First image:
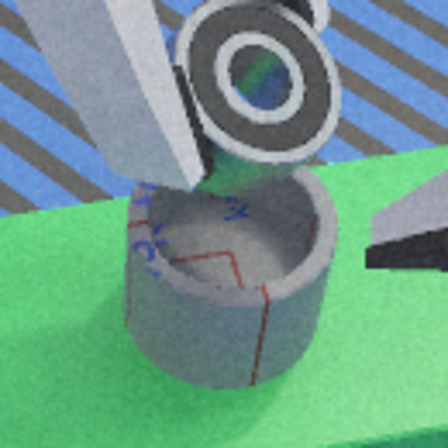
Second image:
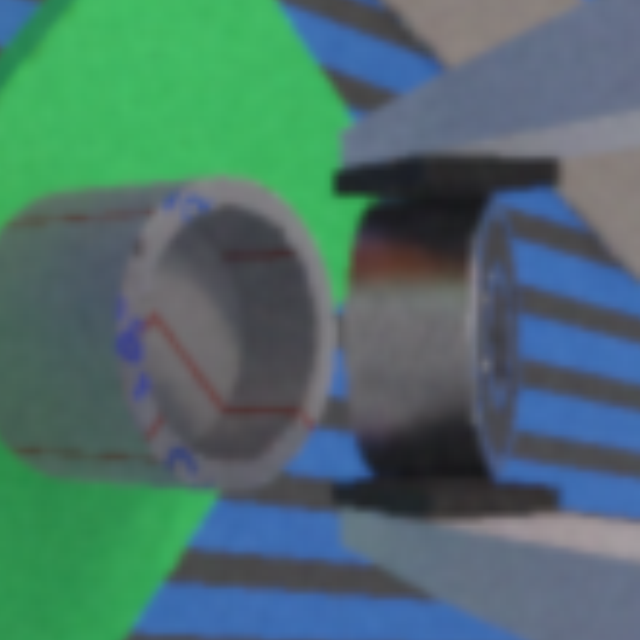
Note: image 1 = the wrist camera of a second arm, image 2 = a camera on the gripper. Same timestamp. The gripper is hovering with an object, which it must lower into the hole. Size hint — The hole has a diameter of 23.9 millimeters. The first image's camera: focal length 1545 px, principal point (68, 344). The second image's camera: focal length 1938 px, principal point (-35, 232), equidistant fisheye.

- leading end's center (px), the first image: (222, 113)
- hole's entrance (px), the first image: (232, 217)
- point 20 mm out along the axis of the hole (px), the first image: (246, 122)
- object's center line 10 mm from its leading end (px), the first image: (258, 79)
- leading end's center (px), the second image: (378, 338)
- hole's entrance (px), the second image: (235, 334)
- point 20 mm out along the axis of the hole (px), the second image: (402, 333)
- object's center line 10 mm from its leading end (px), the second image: (493, 336)
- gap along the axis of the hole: 20.1 mm
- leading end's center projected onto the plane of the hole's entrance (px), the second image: (210, 338)
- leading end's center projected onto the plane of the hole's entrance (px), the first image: (210, 209)
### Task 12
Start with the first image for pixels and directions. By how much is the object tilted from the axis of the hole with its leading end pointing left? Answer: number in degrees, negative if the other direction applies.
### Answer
23
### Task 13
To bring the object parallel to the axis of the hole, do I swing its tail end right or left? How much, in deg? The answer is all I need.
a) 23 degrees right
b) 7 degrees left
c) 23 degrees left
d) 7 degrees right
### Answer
c
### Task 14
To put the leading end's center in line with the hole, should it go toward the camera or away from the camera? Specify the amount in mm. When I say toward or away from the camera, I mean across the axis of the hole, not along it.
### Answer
toward, 1.1 mm
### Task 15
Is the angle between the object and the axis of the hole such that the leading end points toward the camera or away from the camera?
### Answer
away
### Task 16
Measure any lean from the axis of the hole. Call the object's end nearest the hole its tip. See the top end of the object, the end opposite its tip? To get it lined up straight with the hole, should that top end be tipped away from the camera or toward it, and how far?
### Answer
Away from the camera, 11 degrees.
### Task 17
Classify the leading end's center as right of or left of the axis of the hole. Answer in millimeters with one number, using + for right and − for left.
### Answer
-3.2
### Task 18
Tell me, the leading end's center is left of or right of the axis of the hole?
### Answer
left
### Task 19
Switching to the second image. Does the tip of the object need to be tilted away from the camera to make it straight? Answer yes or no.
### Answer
yes
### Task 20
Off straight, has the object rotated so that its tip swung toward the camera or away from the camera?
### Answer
Toward the camera
